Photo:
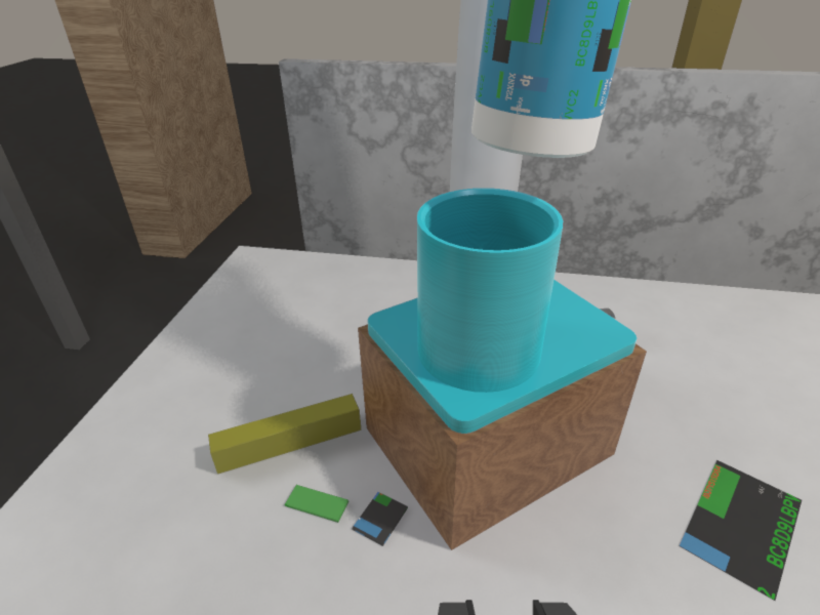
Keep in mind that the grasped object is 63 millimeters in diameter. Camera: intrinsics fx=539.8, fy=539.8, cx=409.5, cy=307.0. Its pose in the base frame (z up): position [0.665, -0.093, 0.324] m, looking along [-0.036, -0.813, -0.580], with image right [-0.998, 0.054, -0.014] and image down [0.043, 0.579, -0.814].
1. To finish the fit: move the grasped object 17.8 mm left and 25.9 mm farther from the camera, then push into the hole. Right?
No. That move goes the wrong way. Tilt the grasped object's back end 4.0° left and 4.7° closer to the camera, pivoting on its leading end. Move the grasped object 17.8 mm left and 25.9 mm closer to the camera. Then push it straight in.
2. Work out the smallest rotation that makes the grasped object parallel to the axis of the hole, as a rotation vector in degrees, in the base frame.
[-4, 5, 0]
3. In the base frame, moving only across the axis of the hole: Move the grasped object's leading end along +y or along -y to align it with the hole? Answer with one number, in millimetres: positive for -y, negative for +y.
-20.9
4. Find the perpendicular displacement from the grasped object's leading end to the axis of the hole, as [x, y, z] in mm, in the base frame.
[23.5, 20.9, 0.0]
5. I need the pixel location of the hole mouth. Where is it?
(489, 216)
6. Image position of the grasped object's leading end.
(531, 140)
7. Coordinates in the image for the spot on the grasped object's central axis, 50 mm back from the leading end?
(551, 32)
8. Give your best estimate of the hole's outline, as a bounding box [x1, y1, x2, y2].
[425, 190, 554, 248]
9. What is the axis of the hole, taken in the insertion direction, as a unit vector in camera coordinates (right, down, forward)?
[0.01, 0.81, 0.58]
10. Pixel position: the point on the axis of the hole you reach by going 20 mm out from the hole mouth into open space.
(491, 179)
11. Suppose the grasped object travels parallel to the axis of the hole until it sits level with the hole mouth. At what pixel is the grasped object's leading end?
(524, 198)
